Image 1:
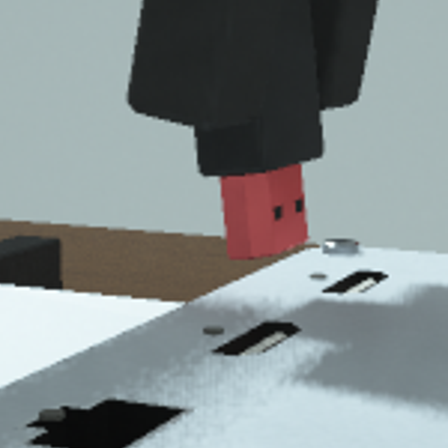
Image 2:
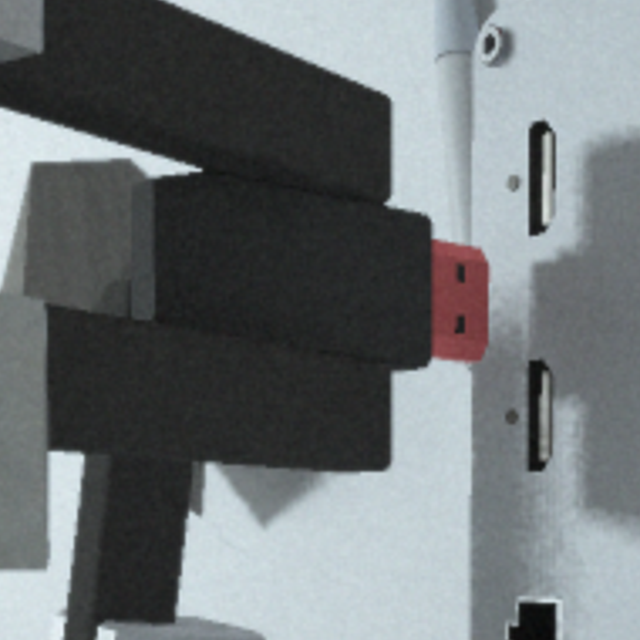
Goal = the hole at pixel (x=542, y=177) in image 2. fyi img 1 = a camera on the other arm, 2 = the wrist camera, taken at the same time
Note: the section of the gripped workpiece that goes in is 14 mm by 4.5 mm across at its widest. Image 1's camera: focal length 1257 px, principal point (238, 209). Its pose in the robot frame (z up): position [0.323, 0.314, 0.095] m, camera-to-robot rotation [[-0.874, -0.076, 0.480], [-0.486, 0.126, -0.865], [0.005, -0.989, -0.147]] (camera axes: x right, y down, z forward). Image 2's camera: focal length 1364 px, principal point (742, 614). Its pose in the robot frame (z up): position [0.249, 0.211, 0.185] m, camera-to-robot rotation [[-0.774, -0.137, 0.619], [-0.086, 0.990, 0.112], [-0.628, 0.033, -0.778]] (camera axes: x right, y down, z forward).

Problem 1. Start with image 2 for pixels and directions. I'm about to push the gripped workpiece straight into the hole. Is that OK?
No. Swing the gripped workpiece's back end 7° nearer to the camera, pivoting on its leading end. Shift the gripped workpiece 17.0 mm toward the top of the picture. Then slide it straight in.
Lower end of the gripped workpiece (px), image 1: (273, 249)
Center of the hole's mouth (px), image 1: (358, 282)
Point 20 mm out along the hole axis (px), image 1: (361, 114)
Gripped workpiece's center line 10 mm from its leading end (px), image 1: (264, 157)
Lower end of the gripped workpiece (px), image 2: (480, 305)
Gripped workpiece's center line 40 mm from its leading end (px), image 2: (155, 253)
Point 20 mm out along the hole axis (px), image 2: (412, 139)
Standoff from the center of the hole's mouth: 6.3 mm
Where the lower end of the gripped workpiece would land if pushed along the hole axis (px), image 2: (518, 312)
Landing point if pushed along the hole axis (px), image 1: (273, 306)
